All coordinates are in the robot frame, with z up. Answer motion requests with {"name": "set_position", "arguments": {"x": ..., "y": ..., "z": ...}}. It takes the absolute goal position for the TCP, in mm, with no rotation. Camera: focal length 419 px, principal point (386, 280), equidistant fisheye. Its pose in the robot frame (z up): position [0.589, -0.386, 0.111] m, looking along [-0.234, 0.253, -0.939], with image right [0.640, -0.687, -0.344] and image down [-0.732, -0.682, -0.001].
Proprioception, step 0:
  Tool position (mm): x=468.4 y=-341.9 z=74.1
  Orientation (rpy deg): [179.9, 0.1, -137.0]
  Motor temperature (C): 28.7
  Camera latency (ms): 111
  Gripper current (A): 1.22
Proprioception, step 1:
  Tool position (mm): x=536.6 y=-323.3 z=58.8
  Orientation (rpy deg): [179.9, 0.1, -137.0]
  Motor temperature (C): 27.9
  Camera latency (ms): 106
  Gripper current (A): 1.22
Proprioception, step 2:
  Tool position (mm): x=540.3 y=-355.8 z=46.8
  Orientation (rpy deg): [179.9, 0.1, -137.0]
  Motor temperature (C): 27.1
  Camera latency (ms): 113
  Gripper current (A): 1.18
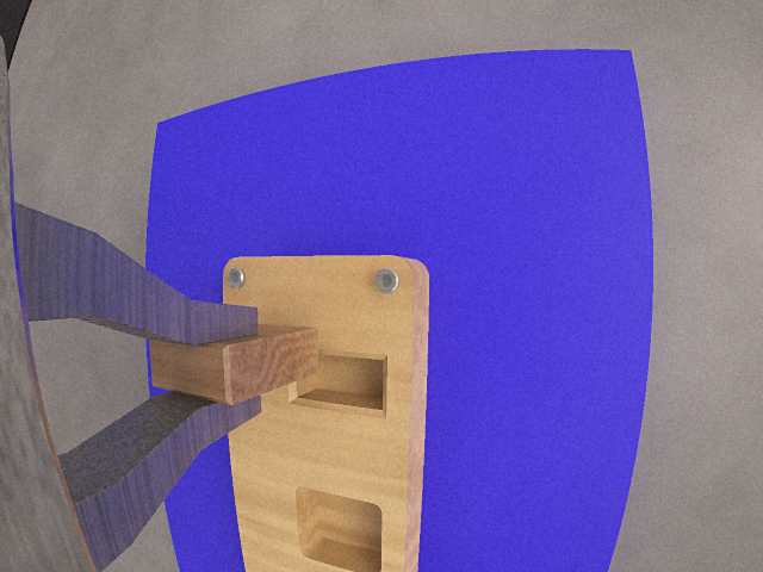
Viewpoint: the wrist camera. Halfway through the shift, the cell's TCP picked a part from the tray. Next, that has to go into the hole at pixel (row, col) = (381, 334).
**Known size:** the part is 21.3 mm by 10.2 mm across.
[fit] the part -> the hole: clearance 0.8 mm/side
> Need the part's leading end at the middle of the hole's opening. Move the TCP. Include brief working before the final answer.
Now at x=540.3 y=-355.8 z=46.8
Move by x=3.0 y=-14.7 z=-3.0
x: 540.3 + 3.0 = 543.3
y: -355.8 - 14.7 = -370.5
z: 46.8 - 3.0 = 43.8
Answer: {"name": "set_position", "arguments": {"x": 543.3, "y": -370.5, "z": 43.8}}
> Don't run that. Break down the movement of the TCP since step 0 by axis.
x=71.9 y=-13.9 z=-27.3
